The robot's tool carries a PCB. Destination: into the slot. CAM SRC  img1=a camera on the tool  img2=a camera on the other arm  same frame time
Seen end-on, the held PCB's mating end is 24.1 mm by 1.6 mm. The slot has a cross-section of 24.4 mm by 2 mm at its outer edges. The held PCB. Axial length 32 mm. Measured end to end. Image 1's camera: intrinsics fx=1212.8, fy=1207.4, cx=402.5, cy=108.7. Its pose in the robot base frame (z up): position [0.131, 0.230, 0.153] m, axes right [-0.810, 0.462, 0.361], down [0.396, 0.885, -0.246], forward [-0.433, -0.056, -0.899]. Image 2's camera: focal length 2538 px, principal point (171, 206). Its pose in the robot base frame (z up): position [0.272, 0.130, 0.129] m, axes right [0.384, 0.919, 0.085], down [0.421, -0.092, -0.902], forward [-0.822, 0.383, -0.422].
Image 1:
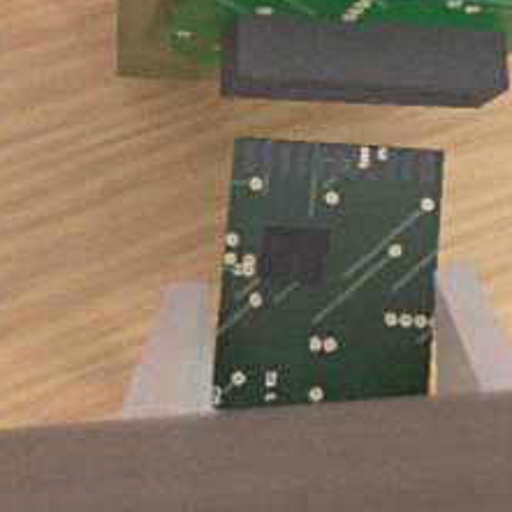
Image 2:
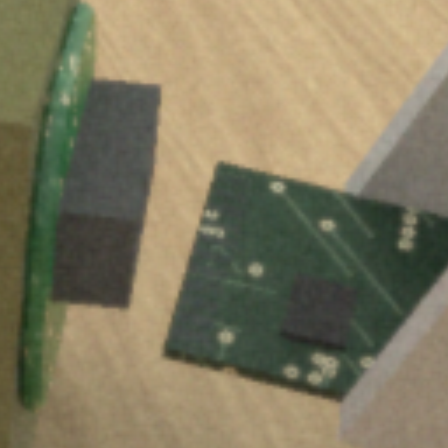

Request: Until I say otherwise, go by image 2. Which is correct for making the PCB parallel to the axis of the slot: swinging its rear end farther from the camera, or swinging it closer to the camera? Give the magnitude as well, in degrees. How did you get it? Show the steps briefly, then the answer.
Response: If it were straight, the PCB would be seen about 89° from end-on
It's seen about 87° from end-on
Its rear end leans 89 - 87 = 2° closer to the camera, so its leading end points farther from the camera
=> 2° farther

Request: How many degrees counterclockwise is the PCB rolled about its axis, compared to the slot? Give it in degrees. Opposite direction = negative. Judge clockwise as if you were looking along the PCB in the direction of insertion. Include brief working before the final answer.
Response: Across its leading end, its midline runs from (162, 352) to (216, 165)
Matched to the slot, that would run from (170, 312) to (207, 204)
So it's rolled about 23° counterclockwise
=> 23

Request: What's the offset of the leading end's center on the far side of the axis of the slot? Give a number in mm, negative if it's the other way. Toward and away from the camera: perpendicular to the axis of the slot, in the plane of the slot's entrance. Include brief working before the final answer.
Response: Image 2: leading end at (190, 255), slot at (146, 191)
Image 1: leading end at (340, 144), slot at (366, 93)
Let g be the gap along the axis, d the offset away from image 2's camera, and s the offset downward in image 2
s ≈ 5.5 mm
In image 2 it looks 4.7 mm out along the axis: 1.0 g + 0.03 d = 4.7
In image 1 it looks -3.3 mm across the axis (right is positive): 0.7 d - 0.72 s = -3.3
Solving: g = 4.7 mm, d = 0.9 mm
=> 0.9

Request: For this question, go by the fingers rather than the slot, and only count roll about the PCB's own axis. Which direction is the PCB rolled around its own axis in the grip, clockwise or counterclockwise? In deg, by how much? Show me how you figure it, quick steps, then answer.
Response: Across its leading end, its midline runs from (162, 352) to (216, 165)
Square in the fingers, that would run from (163, 344) to (214, 173)
So it's rolled about 5° counterclockwise
=> 5° counterclockwise
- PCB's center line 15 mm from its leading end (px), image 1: (329, 275)
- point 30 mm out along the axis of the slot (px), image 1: (379, 365)
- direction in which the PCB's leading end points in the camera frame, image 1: [0.07, -0.98, 0.17]
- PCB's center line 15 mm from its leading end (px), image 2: (345, 294)
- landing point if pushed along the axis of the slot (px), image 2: (140, 250)
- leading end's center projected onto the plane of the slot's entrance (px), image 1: (338, 105)
